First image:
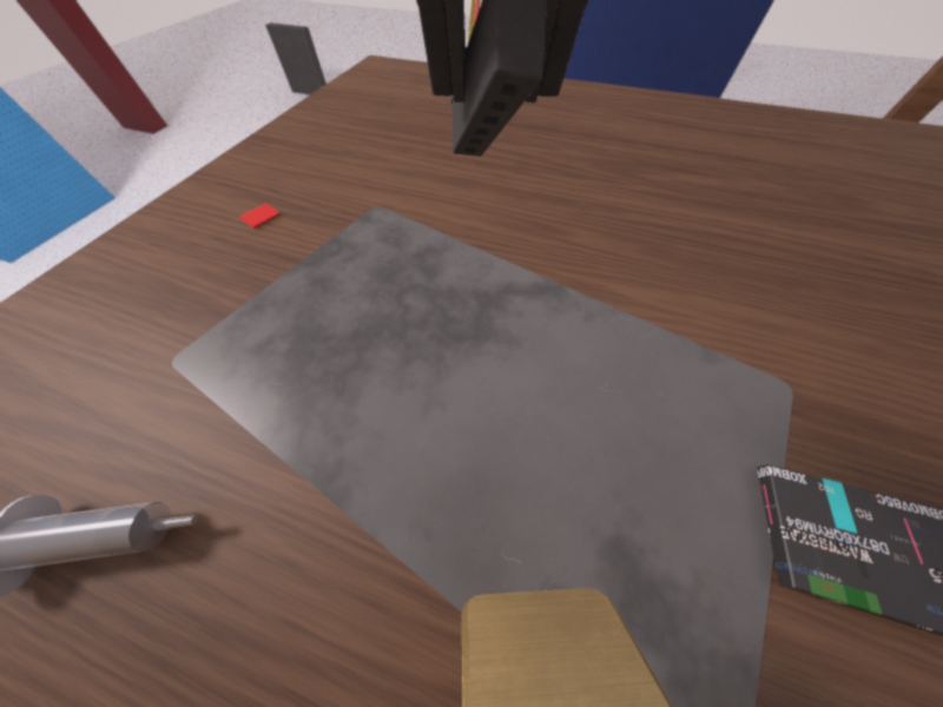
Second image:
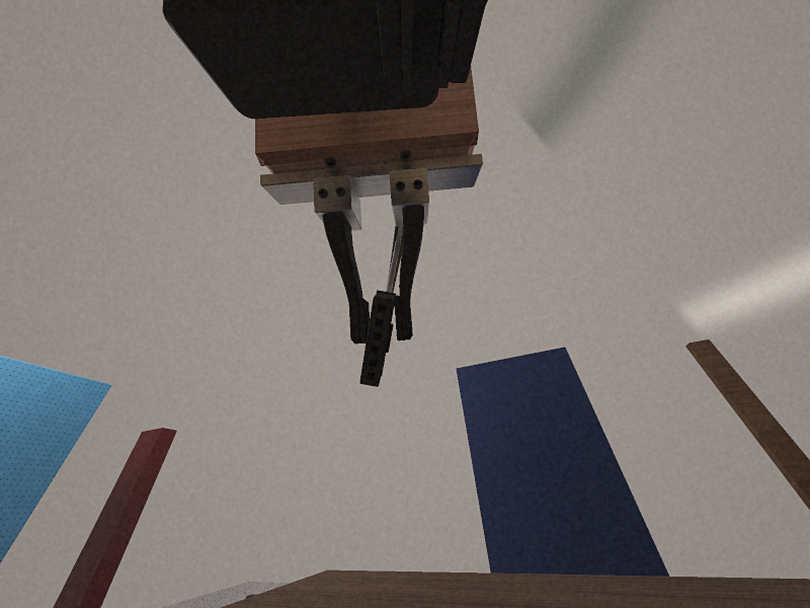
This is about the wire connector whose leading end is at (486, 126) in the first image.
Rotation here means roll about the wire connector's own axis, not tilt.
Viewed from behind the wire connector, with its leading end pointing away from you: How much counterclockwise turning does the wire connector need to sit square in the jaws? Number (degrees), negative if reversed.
-14.9
